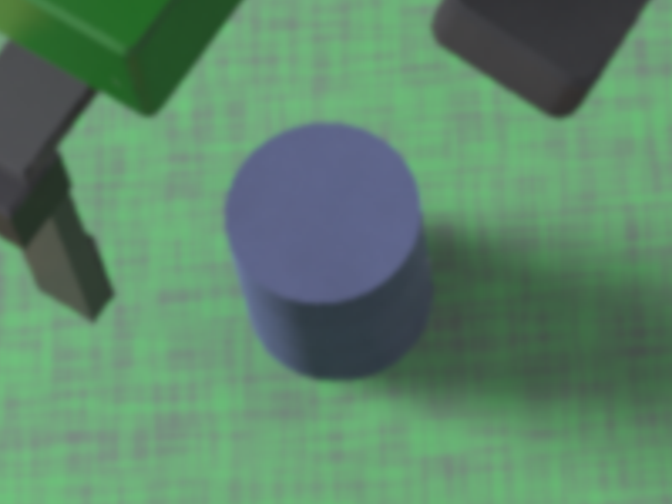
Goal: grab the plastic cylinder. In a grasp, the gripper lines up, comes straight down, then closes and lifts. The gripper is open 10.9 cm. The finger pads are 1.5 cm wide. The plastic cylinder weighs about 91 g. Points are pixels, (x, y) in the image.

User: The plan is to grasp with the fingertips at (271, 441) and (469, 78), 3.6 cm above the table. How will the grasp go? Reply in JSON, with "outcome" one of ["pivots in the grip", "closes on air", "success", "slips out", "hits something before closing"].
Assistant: {"outcome": "success"}
